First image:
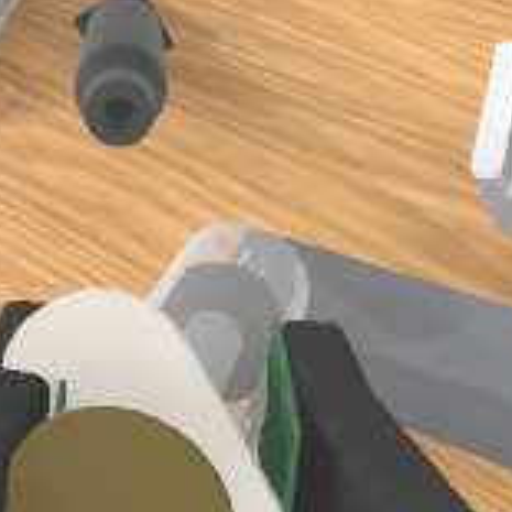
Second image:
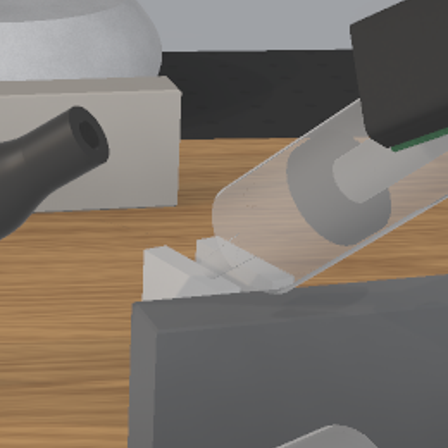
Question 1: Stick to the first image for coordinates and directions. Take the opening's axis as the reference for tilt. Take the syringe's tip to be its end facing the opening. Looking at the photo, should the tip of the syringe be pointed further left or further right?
It should be pointed further left.
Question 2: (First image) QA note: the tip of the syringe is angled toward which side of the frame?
Right
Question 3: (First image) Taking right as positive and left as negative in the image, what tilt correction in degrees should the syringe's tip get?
-14°
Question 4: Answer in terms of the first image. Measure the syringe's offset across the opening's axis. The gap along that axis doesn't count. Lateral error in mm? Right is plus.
24.3 mm
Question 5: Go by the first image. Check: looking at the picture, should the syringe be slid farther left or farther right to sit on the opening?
Farther left
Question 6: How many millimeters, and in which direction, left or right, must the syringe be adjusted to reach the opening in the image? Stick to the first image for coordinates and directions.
24.3 mm, left
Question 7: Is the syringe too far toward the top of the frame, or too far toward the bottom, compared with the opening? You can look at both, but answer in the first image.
Too far toward the bottom
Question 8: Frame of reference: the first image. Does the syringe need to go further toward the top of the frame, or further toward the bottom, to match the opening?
Further toward the top
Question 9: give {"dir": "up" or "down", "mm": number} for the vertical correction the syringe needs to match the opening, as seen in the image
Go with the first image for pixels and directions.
{"dir": "up", "mm": 26.0}
